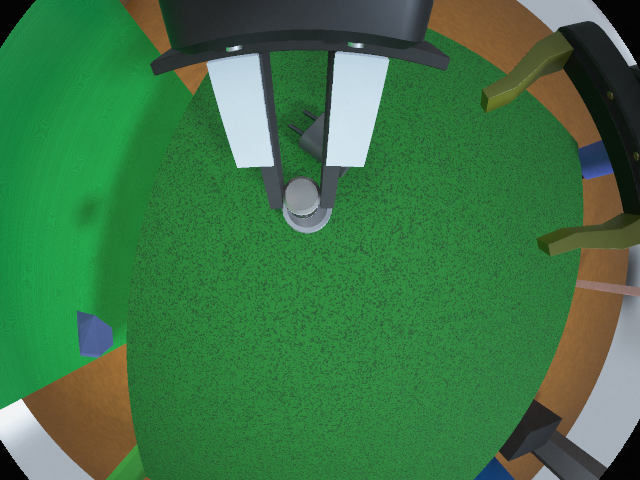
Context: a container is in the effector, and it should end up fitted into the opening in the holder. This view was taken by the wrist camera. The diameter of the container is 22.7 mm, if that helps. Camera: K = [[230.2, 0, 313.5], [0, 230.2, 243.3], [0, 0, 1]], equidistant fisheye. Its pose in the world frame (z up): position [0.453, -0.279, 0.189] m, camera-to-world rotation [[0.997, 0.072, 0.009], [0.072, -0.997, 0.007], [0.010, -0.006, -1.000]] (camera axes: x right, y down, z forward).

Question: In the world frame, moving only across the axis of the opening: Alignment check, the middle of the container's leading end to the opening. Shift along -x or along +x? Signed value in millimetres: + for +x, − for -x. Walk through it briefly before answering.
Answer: Move right ≈ 2.6 mm, along [1.00, 0.07, 0.00]
Move toward the bottom of the picture ≈ 2.4 mm, along [0.07, -1.00, 0.00]
x: 2.6 × 1.0 + 2.4 × 0.07 = 2.8 mm
Answer: +2.8
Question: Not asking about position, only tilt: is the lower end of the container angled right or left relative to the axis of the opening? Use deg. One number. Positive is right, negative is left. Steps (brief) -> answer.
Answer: Lower end at (303, 204)
30 mm back along its center line: (302, 198)
If it were straight, that would be at (301, 196)
The difference has a component of 0.5 px right
At about 1.54 px/mm, that's 0.5 / 1.54 = 0.3 mm
Its rear end leans asin(0.3 / 30) = 1° that way, so its lower end points left
Answer: -1
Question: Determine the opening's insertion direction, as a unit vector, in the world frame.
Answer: [0.00, 0.00, -1.00]
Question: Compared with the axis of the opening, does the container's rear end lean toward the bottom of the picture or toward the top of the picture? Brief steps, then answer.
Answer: Lower end at (303, 204)
30 mm back along its center line: (302, 198)
If it were straight, that would be at (301, 196)
The difference has a component of 2.5 px toward the bottom of the picture
At about 1.5 px/mm, that's 2.5 / 1.5 = 1.7 mm
Its rear end leans asin(1.7 / 30) = 3° that way, so its lower end points toward the top of the picture
Answer: Down
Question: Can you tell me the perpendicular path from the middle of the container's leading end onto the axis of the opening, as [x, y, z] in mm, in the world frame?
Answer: [2.8, -2.2, 0.0]
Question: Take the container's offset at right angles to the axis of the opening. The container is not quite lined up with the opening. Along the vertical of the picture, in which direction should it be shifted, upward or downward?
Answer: Downward
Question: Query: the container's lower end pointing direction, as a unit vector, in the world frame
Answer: [-0.01, 0.05, -1.00]
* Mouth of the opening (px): (306, 207)
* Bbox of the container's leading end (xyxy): [291, 192, 315, 216]
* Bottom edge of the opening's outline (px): (306, 227)
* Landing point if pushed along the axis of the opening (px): (303, 204)
